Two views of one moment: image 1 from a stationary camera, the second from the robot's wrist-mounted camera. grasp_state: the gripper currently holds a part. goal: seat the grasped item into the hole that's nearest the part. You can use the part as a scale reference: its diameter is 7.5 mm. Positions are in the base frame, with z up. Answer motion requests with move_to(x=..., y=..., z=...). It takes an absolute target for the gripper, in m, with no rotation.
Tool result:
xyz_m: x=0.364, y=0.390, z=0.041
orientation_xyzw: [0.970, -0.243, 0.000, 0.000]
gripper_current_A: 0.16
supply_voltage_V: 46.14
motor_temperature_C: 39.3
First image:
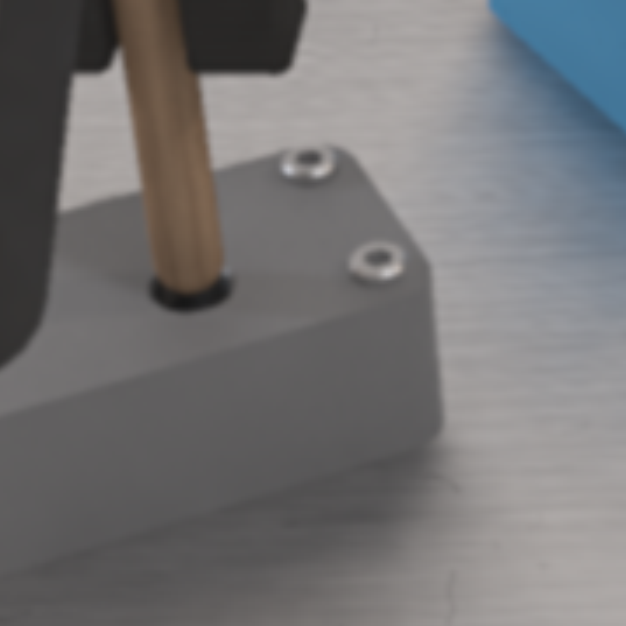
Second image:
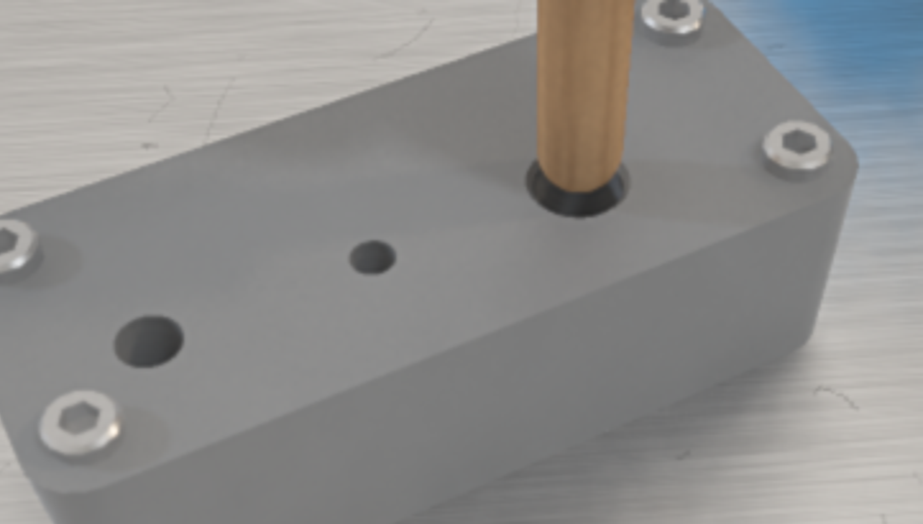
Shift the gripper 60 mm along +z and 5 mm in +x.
move_to(x=0.369, y=0.390, z=0.101)

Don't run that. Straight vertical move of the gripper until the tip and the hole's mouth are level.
move_to(x=0.364, y=0.390, z=0.041)
